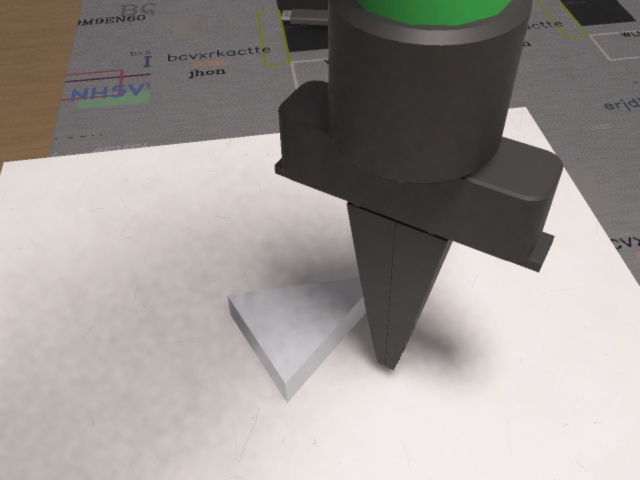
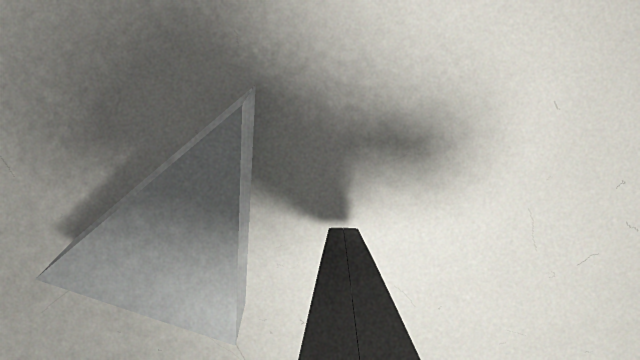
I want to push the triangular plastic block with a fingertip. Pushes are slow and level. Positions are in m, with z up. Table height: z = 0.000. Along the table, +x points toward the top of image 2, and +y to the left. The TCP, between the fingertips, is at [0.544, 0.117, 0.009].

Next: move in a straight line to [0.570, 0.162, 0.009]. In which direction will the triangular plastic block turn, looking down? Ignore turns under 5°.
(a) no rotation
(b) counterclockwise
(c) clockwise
b
